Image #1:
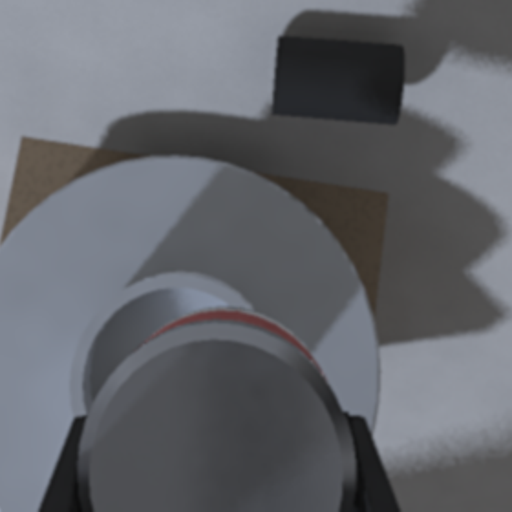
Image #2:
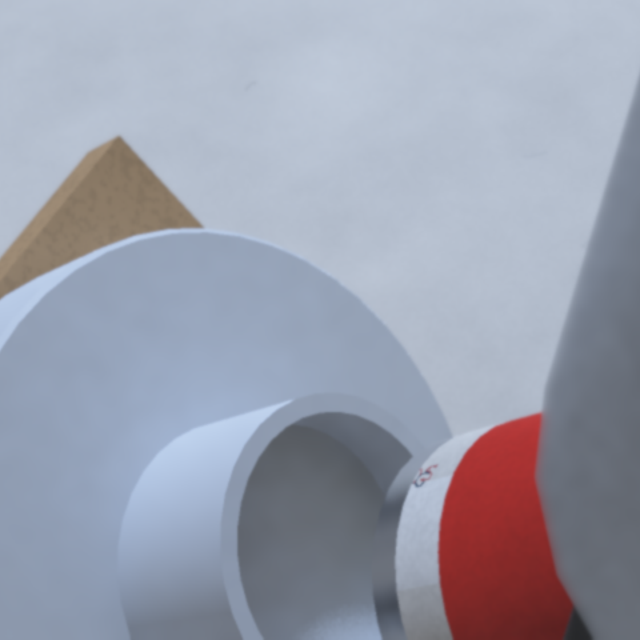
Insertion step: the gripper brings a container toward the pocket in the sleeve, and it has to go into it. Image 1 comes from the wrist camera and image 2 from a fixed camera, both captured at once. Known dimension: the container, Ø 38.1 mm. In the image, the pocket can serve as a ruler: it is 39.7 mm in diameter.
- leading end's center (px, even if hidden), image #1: [224, 414]
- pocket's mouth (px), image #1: [175, 382]
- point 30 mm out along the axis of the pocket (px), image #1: [166, 409]
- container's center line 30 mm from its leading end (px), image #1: [218, 454]
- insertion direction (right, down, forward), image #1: [-0.01, 0.20, 0.98]
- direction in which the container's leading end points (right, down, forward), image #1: [0.03, 0.20, 0.98]
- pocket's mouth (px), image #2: [350, 552]
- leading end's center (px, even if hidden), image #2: [474, 594]
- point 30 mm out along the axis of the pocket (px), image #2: [508, 524]
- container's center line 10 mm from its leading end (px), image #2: [536, 583]
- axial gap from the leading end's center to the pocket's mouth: 29.0 mm
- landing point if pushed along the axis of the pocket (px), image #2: [319, 615]
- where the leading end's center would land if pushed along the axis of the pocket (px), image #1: [224, 388]

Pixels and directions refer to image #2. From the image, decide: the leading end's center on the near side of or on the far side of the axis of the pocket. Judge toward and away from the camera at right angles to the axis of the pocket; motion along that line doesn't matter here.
near side

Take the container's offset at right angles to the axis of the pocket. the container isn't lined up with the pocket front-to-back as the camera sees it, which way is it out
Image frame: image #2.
forward, toward the camera

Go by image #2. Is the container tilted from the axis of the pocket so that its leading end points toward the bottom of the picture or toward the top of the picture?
down

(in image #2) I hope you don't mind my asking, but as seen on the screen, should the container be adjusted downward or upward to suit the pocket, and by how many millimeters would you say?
Upward, 7.7 mm

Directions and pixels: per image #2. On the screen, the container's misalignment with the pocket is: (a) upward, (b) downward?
(b) downward

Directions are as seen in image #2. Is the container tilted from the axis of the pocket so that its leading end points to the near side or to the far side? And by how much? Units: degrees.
near side, 1°
